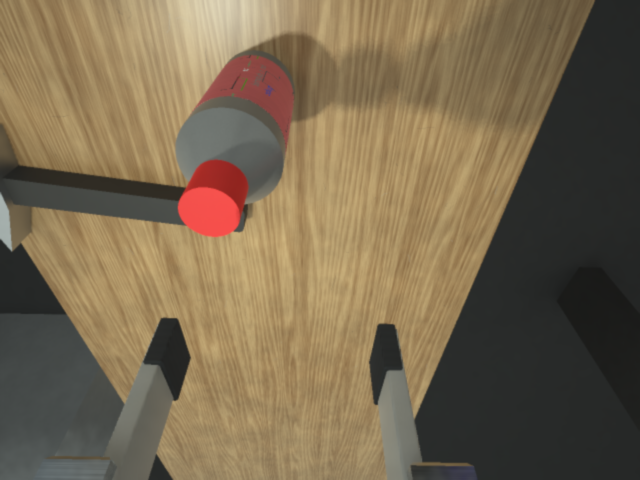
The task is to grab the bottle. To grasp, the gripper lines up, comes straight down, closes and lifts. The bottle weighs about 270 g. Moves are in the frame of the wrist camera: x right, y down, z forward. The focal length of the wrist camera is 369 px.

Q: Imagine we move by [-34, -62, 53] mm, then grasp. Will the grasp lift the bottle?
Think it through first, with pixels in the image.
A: Open fingertips: [155, 187] and [290, 192]
Their height above the table: 148 mm
Way in: clear.
The fingers overlap it by 22 mm from their tips.
Width at the pads: 27 mm
Once gripped, the pads press on it head-on.
Weight: about 270 g
Center of mass: [243, 125], 1 mm horizontally from the middle of where it's gripped
The pads can hold that.
Answer: Yes

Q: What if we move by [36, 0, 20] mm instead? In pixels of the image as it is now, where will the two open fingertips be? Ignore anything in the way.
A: [289, 326] and [451, 330]

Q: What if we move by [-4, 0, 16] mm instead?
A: [189, 328] and [357, 332]

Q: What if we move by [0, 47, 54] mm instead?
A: [224, 402] and [357, 405]

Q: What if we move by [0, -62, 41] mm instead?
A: [217, 184] and [360, 189]
